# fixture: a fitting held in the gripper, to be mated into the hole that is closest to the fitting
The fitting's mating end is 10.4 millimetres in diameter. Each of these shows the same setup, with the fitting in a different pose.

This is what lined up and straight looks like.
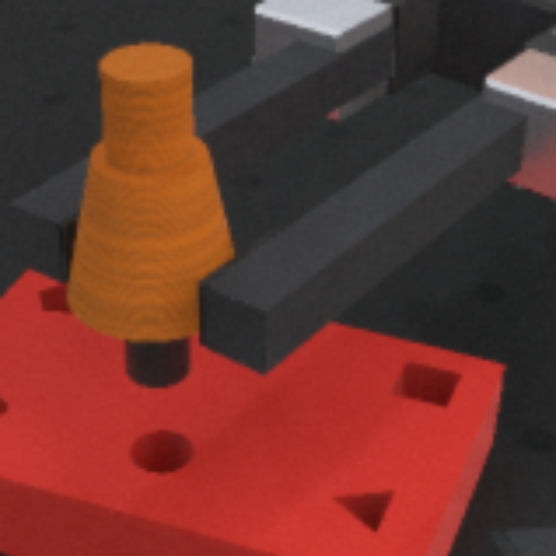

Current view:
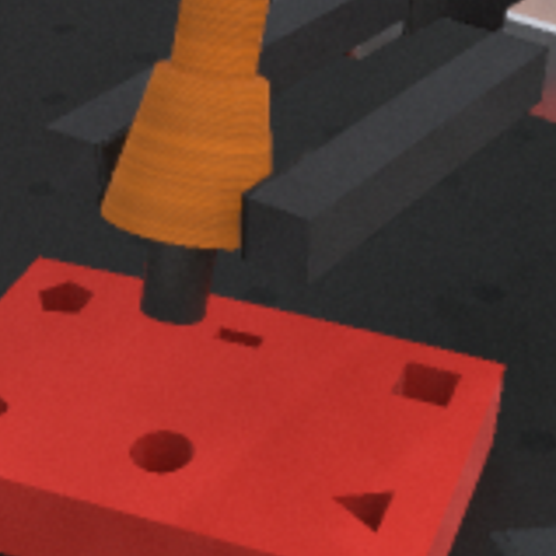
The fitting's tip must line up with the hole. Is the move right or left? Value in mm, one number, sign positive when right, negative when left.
-2.5

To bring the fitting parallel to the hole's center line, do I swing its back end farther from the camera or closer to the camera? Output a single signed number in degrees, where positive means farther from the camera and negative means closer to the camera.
-15

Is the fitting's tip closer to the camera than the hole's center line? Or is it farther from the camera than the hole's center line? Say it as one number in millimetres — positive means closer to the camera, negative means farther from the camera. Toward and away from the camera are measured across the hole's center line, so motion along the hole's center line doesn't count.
-3.2
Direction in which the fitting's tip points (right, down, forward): [-0.17, 0.85, 0.49]

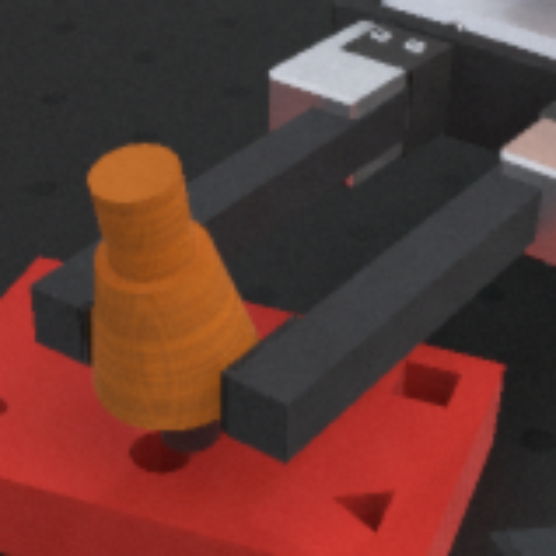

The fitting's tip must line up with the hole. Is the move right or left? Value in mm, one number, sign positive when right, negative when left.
-5.1

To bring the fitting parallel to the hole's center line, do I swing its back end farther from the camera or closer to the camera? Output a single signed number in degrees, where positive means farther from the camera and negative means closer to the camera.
8

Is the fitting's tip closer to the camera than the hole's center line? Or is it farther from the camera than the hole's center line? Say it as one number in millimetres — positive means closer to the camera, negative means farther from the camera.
3.2
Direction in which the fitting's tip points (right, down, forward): [0.12, 0.57, 0.81]

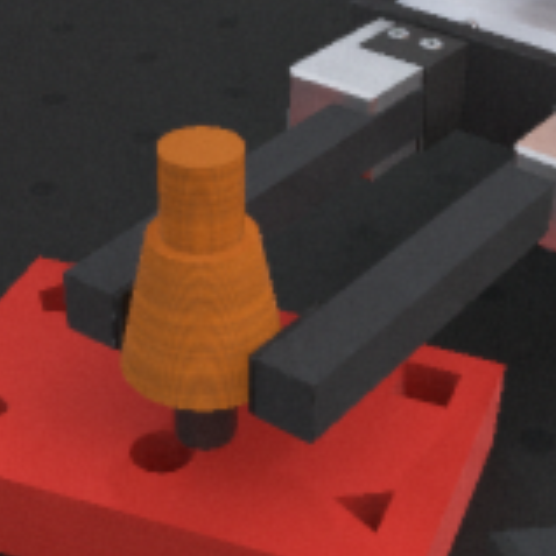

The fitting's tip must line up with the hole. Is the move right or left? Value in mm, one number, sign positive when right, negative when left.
-7.3

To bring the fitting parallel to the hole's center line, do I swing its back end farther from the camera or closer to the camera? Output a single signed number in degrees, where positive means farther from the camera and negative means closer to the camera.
0

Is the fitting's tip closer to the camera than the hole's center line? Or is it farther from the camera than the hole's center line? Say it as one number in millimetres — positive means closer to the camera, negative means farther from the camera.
-1.1
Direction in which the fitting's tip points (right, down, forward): [0.00, 0.69, 0.72]

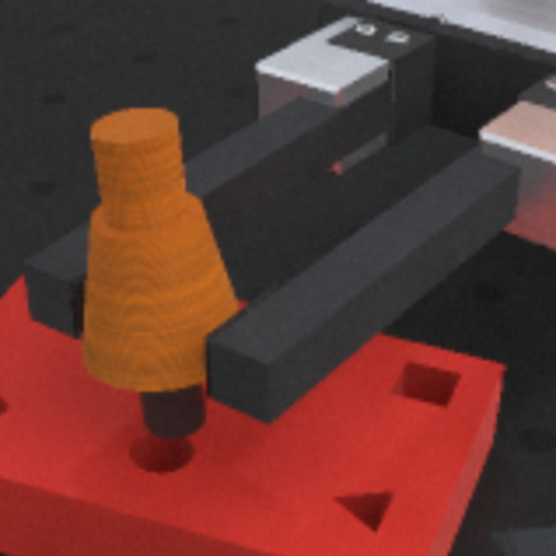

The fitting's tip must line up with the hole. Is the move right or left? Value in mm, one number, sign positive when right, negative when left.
-2.4

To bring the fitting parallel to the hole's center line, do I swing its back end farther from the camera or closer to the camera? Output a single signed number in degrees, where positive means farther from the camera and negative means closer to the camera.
-4

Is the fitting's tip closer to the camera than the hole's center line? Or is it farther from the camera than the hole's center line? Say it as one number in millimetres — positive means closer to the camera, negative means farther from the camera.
-1.3
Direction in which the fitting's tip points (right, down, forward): [0.09, 0.74, 0.67]

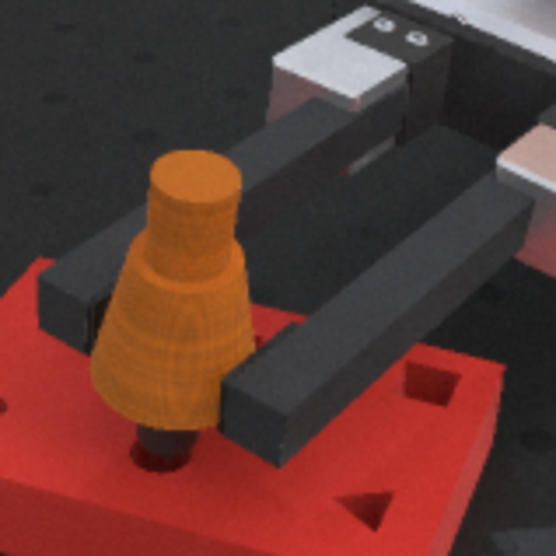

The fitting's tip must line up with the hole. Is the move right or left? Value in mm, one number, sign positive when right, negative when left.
-1.0

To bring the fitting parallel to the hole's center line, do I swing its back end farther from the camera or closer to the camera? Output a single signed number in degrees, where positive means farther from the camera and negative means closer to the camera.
7

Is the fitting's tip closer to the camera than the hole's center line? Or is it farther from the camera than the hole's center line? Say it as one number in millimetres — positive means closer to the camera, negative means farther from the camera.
-1.0
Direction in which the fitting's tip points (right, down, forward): [-0.11, 0.60, 0.79]

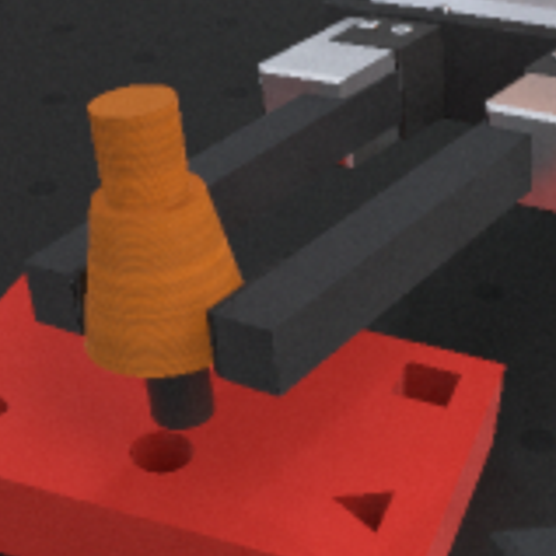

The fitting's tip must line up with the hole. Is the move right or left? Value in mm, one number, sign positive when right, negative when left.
-3.8

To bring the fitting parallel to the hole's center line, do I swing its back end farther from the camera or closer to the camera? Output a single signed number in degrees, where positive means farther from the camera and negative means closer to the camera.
-6

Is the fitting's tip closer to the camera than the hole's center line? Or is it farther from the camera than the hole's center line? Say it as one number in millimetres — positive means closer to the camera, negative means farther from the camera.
3.4
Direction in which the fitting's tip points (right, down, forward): [0.11, 0.76, 0.64]

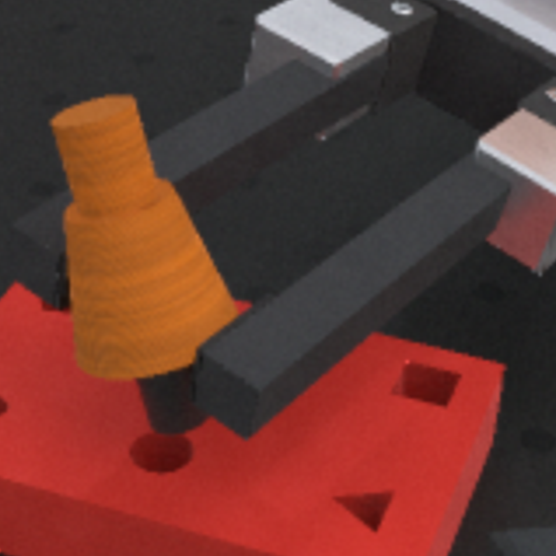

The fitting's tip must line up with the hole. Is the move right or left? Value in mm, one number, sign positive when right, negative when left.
-3.3

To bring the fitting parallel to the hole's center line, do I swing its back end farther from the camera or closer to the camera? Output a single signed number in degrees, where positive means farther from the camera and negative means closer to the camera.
-11

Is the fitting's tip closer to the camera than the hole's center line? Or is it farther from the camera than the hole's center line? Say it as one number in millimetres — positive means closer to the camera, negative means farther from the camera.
1.6
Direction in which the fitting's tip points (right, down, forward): [0.22, 0.79, 0.57]
